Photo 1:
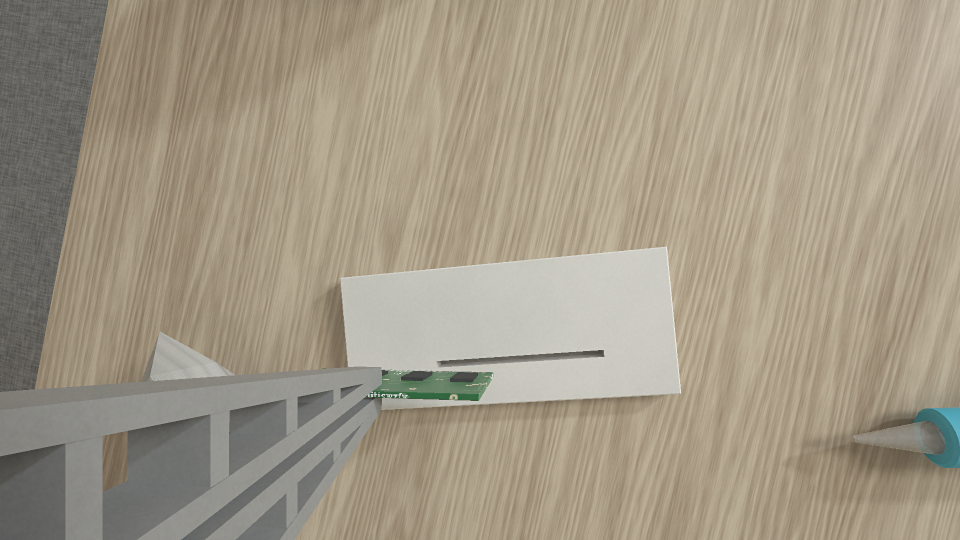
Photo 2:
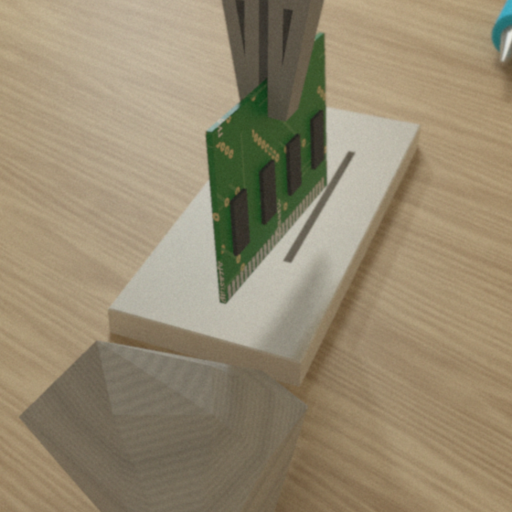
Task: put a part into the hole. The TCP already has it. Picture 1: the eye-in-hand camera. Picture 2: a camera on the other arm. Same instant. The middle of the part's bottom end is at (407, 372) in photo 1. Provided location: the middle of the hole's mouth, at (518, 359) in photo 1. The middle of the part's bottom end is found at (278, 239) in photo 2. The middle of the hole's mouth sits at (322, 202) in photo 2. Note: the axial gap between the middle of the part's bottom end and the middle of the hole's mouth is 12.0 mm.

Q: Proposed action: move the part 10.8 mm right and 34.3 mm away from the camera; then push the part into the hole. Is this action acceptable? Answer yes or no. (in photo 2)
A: No. Tilt the part's tail end 4° right and 4° toward the camera, pivoting on its leading end. Roll it 5° counterclockwise, as seen from its tail end. Then make that move, and slide it straight in.
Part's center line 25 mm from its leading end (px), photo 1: (383, 383)
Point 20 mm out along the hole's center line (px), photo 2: (326, 139)
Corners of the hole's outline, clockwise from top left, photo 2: (348, 151), (355, 152), (291, 262), (282, 260)
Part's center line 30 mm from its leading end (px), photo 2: (272, 127)
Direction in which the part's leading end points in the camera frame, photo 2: [0.08, 0.86, 0.51]
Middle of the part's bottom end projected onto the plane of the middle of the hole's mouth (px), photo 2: (276, 278)
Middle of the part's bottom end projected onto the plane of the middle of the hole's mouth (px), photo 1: (417, 365)
